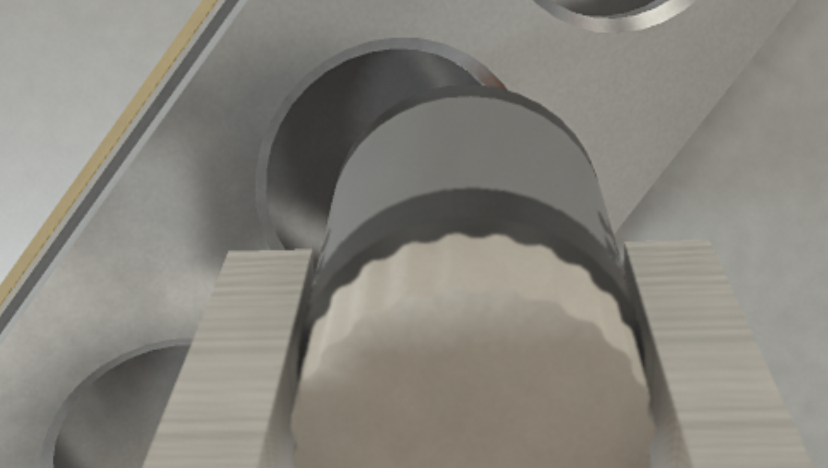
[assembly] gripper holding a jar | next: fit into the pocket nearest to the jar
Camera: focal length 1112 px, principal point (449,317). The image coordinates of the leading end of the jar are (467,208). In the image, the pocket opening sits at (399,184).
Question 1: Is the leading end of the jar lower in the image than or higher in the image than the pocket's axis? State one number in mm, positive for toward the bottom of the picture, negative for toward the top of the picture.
1.8
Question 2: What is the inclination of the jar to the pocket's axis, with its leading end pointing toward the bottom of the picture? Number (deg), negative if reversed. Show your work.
Leading end at (467,208)
50 mm back along its center line: (471,388)
If it were straight, that would be at (610,331)
The difference has a component of 48.8 px toward the bottom of the picture
At about 7.97 px/mm, that's 48.8 / 7.97 = 6.1 mm
Its tail end leans asin(6.1 / 50) = 7° that way, so its leading end points toward the top of the picture
Answer: -7
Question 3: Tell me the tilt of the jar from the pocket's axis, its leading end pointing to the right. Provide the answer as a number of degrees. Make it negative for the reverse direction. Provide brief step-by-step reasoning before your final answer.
Leading end at (467,208)
50 mm back along its center line: (471,388)
If it were straight, that would be at (610,331)
The difference has a component of 128.9 px to the left
At about 8.21 px/mm, that's 128.9 / 8.21 = 15.7 mm
Its tail end leans asin(15.7 / 50) = 18° that way, so its leading end points to the right
Answer: 18
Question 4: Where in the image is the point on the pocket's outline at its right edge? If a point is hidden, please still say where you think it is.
(521,173)
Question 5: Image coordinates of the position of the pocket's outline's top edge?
(396,51)
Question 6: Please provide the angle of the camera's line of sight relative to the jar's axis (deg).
24
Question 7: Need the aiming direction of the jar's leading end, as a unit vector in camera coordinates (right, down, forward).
[0.00, -0.50, 0.87]
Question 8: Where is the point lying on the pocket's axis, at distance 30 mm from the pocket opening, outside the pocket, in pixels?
(459,242)
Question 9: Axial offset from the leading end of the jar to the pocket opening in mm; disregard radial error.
10.1 mm
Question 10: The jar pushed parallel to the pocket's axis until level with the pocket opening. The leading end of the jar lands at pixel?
(446,190)
